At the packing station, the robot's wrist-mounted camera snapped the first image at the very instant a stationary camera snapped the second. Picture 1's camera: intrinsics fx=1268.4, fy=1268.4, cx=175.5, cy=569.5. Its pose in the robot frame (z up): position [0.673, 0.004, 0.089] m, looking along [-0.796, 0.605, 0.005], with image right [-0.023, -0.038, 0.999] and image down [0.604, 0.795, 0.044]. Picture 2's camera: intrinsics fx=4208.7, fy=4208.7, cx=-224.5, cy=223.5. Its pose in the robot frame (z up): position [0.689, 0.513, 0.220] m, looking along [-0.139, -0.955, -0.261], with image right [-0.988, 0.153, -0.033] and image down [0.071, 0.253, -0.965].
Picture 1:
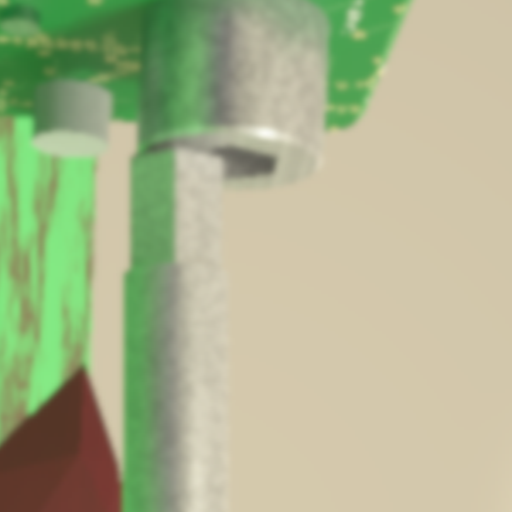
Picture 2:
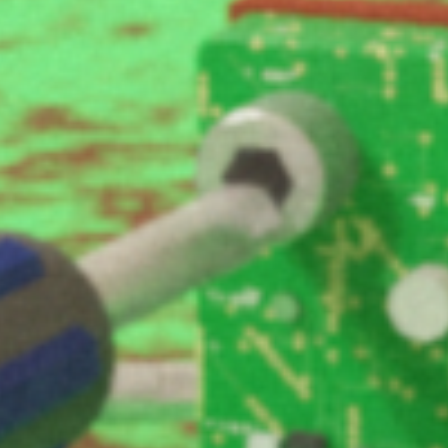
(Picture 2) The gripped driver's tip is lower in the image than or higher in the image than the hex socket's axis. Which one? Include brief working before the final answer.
Tip at (248, 218), hex socket at (257, 180)
Gap along the axis ≈ 0.3 mm
Pushed straight in, it lands at (249, 217)
Its miss has a component of 37.9 px toward the bottom of the picture
Scale that way ≈ 8.09 px/mm
Offset = 37.9 / 8.09 = 4.7 mm
Final answer: lower

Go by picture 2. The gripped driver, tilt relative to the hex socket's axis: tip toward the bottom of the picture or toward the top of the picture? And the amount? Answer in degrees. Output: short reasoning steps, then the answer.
Tip at (248, 218)
50 mm back along its center line: (73, 309)
If it were straight, that would be at (73, 329)
The difference has a component of 19.3 px toward the top of the picture
At about 8.76 px/mm, that's 19.3 / 8.76 = 2.2 mm
Its tail end leans asin(2.2 / 50) = 3° that way, so its tip points toward the bottom of the picture
Final answer: down, 3°

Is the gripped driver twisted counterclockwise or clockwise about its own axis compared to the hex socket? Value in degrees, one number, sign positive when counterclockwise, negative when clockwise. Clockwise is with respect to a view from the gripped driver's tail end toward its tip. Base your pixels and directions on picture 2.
0
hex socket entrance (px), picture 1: (228, 163)
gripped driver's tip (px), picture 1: (176, 160)
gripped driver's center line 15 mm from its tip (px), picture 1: (176, 332)
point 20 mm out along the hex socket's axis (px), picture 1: (218, 390)
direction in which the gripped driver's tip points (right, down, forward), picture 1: [0.00, -1.00, 0.00]
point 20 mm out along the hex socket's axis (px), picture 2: (191, 221)
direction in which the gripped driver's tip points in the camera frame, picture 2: [0.48, -0.20, 0.86]
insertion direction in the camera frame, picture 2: [0.48, -0.24, 0.85]
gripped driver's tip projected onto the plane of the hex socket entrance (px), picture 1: (176, 157)
